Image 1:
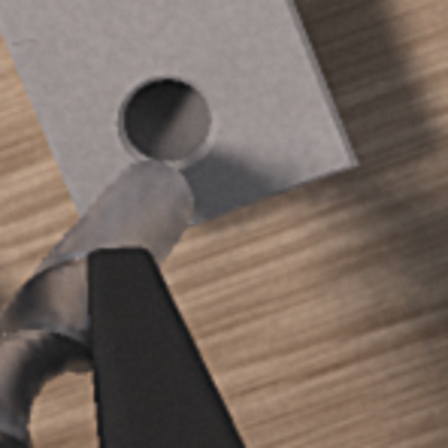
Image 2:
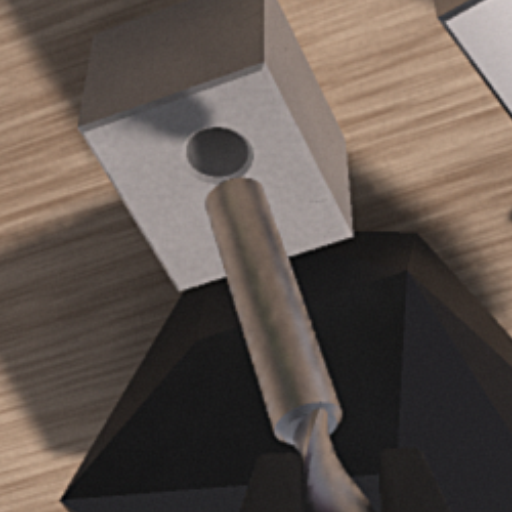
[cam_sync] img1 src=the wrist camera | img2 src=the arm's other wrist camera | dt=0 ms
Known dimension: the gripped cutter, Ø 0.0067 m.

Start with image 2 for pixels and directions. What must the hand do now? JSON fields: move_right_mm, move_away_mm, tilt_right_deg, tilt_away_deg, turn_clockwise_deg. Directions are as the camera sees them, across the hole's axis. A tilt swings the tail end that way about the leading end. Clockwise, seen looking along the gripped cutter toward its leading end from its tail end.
{"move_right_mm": -1.9, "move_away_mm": 2.6, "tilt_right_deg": -15, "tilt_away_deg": -9, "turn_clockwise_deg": 0}
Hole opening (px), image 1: [168, 123]
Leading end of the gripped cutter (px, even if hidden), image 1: [152, 200]
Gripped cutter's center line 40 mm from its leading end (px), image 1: [37, 351]
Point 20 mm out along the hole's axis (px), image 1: [192, 225]
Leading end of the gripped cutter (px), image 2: [233, 194]
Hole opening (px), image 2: [217, 155]
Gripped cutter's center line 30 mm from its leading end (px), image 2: [310, 429]
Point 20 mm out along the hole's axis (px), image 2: [212, 273]
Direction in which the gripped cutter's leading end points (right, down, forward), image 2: [-0.25, -0.68, 0.69]
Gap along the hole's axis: 10.1 mm
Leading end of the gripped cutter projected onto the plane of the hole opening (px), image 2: [234, 138]
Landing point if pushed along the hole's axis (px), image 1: [142, 151]
